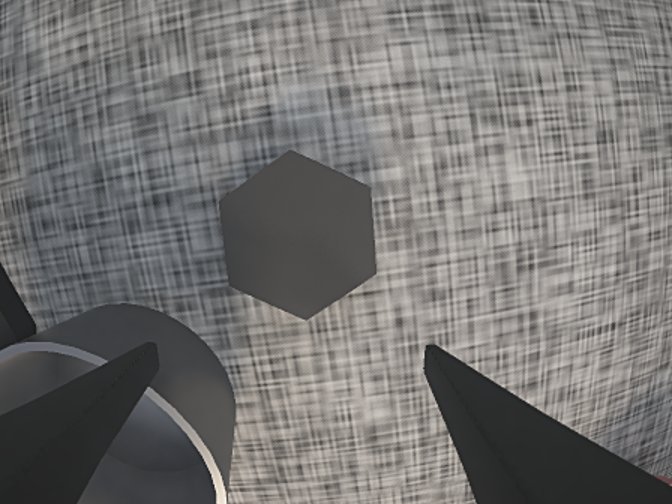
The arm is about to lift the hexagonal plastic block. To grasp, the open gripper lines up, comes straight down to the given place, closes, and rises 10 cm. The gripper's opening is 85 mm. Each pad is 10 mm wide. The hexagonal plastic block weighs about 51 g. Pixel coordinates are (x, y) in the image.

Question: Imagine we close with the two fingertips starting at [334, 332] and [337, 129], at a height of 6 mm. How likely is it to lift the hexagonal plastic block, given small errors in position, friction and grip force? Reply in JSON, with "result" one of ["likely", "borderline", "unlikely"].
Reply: {"result": "borderline"}
